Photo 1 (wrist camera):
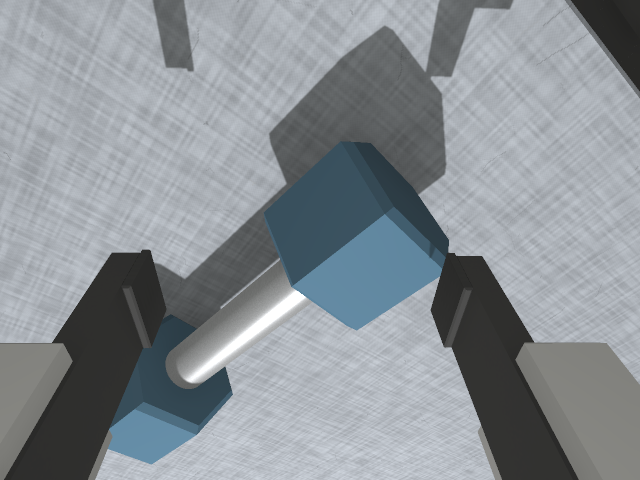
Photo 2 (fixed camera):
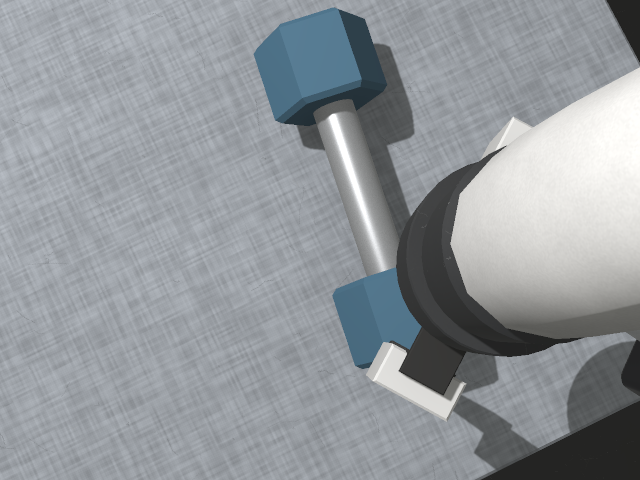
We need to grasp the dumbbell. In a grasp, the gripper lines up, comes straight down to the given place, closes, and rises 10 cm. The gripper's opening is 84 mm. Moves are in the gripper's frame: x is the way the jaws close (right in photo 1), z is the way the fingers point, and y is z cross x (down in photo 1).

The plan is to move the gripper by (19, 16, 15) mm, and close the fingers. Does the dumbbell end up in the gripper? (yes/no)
no

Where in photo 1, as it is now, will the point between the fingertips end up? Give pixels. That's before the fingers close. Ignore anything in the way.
(353, 288)
